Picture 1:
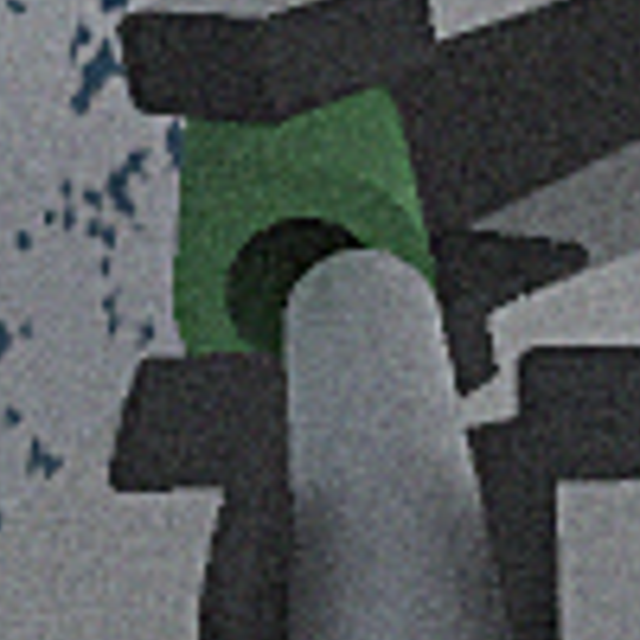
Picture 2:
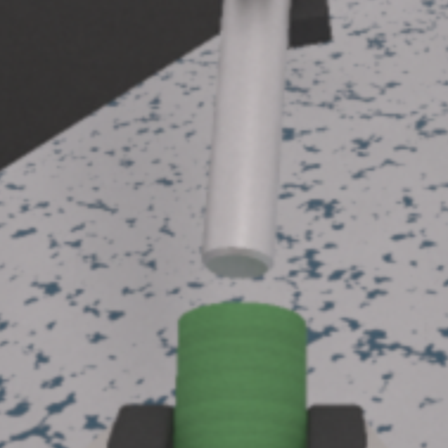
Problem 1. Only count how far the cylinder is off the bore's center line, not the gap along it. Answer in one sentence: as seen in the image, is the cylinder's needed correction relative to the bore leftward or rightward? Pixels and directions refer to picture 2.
Its needed correction is rightward.

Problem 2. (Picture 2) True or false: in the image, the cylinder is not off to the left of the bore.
False

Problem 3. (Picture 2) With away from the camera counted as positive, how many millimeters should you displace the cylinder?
3.2 mm

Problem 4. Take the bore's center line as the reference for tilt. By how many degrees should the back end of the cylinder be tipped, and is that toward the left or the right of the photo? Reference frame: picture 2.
3°, toward the left.
